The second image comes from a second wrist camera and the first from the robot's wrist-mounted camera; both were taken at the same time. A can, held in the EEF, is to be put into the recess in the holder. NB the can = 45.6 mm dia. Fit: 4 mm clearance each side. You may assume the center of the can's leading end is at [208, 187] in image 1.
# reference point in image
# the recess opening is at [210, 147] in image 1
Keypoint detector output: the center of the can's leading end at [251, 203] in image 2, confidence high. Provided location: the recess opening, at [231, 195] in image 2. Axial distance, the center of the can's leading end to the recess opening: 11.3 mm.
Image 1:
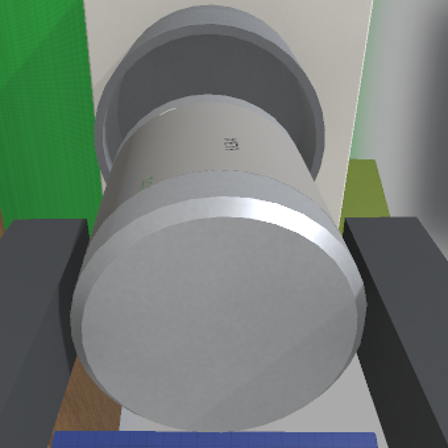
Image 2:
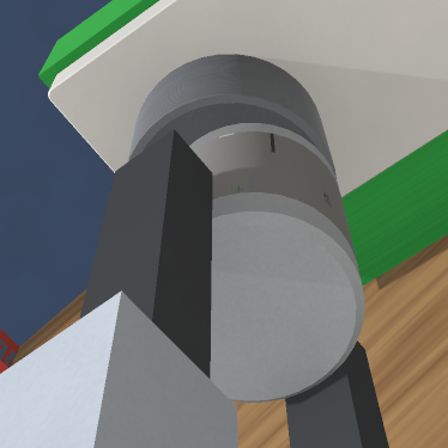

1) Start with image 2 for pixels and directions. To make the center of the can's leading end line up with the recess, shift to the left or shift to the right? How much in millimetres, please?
Left, 5.3 mm

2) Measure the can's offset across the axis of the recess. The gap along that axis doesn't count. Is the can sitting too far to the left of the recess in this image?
No

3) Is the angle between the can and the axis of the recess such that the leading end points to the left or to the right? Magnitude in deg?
Right, 1 degree

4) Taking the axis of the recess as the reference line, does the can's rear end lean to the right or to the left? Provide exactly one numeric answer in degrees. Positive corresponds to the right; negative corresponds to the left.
-1

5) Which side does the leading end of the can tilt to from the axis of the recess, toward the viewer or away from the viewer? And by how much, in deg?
Away, 2 degrees

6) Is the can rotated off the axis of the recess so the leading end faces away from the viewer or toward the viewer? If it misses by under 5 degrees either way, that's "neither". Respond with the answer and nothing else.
neither
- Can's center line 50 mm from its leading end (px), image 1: [219, 316]
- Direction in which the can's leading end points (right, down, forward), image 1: [-0.06, -0.51, 0.86]
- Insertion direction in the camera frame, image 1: [-0.02, -0.51, 0.86]
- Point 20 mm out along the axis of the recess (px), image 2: [232, 230]
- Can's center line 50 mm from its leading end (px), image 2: [253, 303]
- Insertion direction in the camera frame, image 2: [-0.08, -0.44, 0.89]
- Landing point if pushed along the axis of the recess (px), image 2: [250, 184]
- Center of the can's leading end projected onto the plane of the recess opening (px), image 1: [208, 169]
